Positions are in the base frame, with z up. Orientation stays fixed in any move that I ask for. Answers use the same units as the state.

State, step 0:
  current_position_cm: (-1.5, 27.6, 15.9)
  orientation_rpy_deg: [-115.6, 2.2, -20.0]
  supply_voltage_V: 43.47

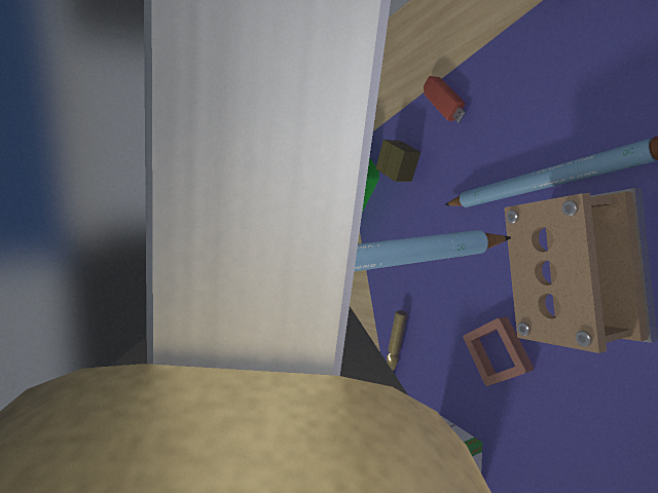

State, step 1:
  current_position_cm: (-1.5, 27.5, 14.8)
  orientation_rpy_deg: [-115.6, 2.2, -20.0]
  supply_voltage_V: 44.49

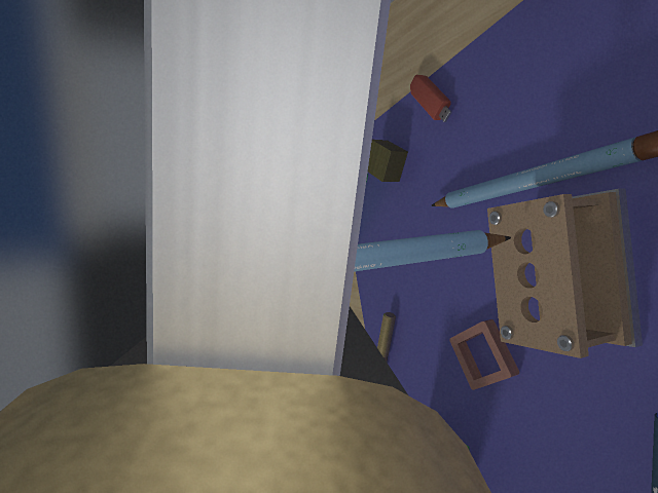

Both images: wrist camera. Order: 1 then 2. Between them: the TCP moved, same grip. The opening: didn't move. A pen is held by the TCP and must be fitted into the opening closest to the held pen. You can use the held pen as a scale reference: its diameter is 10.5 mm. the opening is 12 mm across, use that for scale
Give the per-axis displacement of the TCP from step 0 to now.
(0.0, -0.1, -1.1)
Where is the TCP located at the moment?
(-1.5, 27.5, 14.8)
